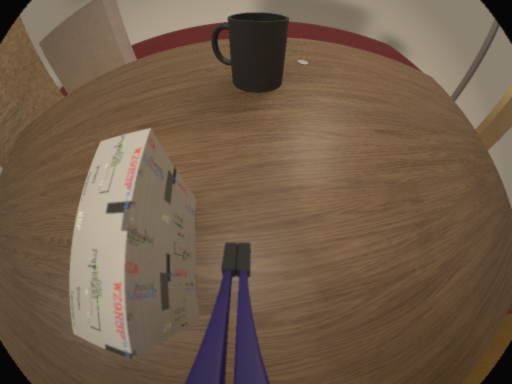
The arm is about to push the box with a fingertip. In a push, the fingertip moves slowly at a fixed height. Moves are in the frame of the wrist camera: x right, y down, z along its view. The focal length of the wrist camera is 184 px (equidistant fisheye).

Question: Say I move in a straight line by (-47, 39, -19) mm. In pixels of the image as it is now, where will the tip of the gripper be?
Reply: (165, 304)

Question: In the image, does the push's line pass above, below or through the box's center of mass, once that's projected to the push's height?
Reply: Below it

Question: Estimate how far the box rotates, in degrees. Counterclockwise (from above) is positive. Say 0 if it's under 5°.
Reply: -19
